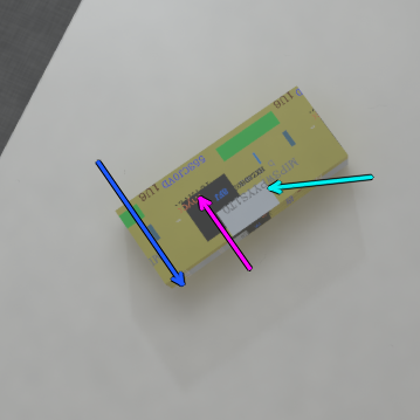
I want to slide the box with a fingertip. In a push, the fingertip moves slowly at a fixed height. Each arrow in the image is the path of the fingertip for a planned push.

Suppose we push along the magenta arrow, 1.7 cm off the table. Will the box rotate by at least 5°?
Yes.
